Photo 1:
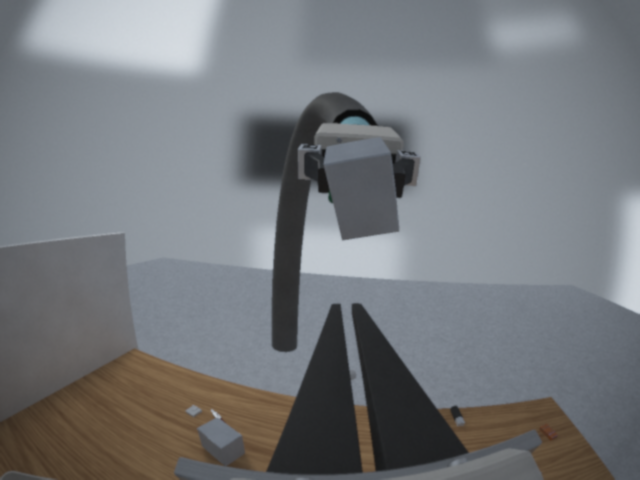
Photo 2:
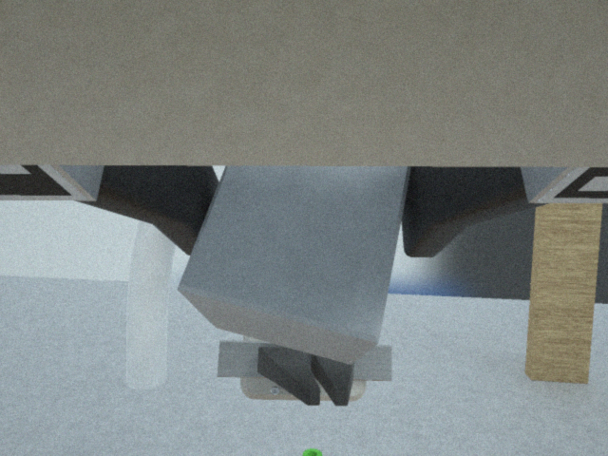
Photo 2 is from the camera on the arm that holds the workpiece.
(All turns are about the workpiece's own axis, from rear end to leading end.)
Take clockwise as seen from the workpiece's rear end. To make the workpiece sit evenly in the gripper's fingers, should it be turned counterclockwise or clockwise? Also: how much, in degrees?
14° counterclockwise

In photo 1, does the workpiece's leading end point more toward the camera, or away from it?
toward

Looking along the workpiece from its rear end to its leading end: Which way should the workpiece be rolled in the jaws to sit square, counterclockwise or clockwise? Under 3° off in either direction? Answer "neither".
counterclockwise
